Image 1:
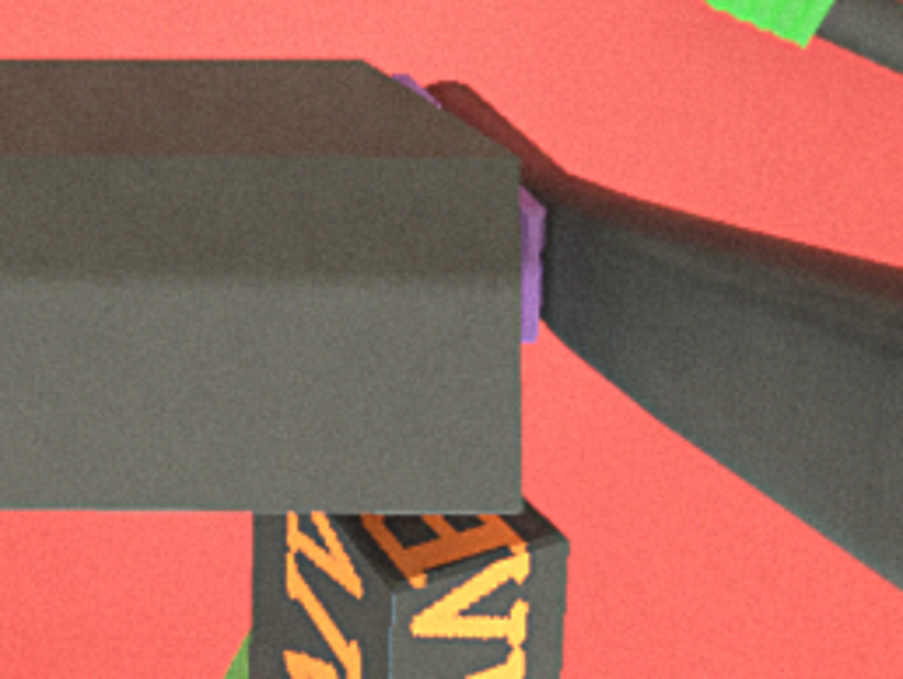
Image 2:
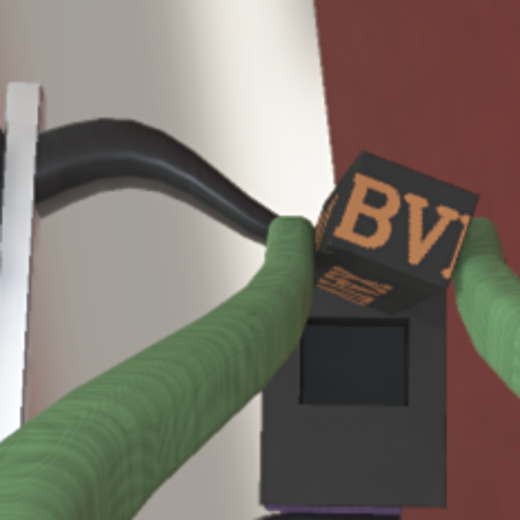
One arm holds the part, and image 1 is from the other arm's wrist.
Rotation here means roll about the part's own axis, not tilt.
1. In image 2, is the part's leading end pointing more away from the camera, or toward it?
away
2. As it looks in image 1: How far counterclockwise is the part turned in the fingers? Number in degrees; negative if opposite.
19
